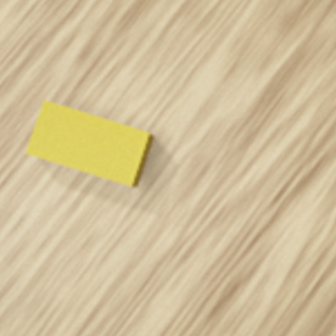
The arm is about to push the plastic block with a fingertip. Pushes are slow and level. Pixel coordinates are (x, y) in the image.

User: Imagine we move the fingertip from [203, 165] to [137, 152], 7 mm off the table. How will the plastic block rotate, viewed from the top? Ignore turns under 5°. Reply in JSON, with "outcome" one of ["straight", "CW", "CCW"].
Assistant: {"outcome": "straight"}
